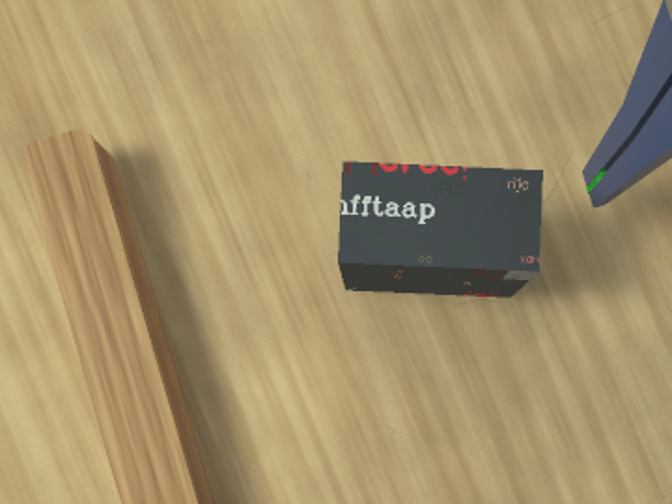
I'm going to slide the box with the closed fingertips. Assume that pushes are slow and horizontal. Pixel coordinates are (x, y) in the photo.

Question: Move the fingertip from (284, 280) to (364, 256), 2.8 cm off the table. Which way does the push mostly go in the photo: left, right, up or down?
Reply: right

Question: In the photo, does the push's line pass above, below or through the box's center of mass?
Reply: Through it

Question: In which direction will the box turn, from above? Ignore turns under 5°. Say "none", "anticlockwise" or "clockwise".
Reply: none
